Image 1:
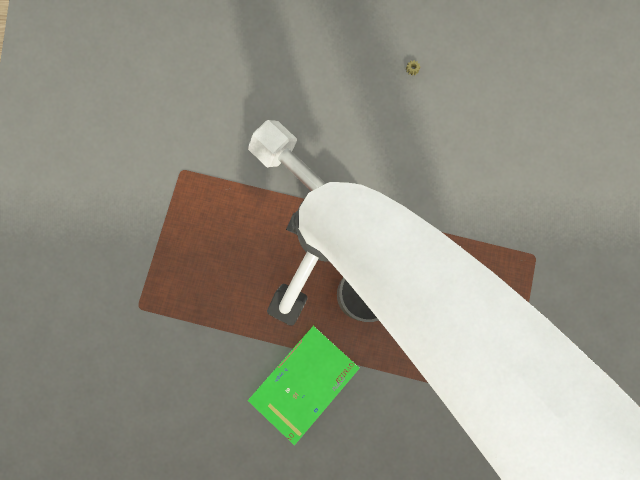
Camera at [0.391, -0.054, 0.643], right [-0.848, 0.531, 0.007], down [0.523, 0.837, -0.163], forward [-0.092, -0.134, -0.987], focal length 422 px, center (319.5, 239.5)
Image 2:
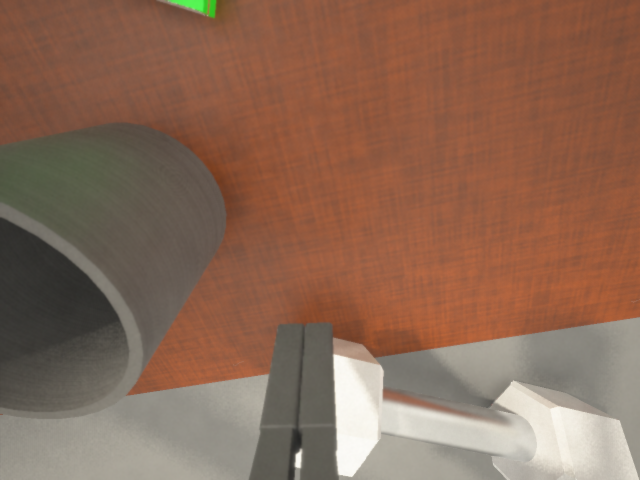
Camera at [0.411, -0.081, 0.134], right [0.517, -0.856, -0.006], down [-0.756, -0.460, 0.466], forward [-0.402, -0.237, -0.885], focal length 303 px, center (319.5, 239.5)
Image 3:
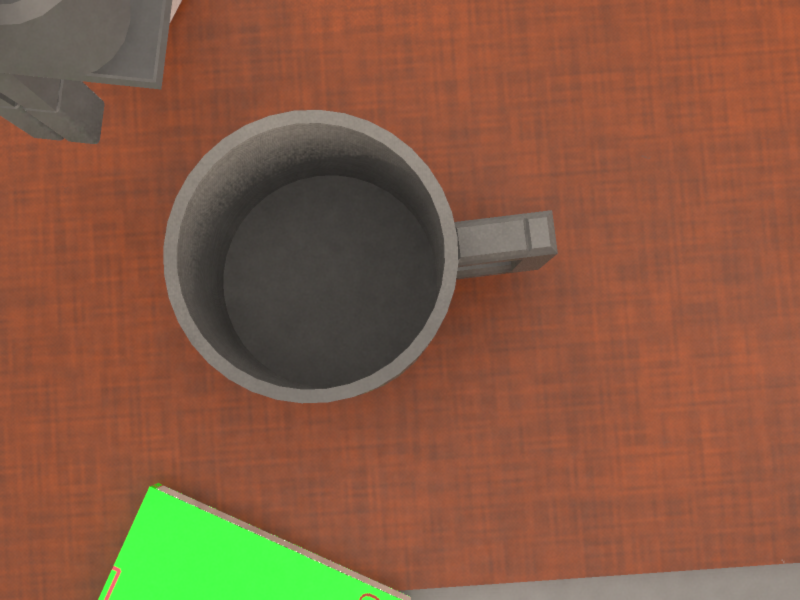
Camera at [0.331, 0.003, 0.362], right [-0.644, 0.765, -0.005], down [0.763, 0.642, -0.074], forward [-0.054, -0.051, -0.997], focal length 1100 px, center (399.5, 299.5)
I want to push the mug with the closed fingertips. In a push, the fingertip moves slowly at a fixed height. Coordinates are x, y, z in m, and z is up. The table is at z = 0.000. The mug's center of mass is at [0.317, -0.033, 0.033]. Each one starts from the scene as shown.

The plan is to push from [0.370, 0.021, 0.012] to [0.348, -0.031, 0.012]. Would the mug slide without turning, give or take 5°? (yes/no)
no

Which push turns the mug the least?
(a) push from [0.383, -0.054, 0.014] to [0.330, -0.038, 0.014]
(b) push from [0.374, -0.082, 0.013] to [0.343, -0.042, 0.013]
(a)

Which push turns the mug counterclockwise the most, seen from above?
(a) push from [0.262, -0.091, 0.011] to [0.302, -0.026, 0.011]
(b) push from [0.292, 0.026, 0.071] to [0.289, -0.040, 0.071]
(b)

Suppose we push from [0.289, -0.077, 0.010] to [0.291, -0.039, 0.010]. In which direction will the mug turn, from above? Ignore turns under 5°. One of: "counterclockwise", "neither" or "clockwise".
clockwise

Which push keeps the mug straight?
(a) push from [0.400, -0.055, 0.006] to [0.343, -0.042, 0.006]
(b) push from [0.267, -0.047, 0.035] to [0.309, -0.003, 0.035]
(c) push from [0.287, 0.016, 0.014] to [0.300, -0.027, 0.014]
(a)

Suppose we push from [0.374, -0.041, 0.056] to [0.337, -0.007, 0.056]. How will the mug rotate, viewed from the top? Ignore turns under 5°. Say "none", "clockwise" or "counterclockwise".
counterclockwise

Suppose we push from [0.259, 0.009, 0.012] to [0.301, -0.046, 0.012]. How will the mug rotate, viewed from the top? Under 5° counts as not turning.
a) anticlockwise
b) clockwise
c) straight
a
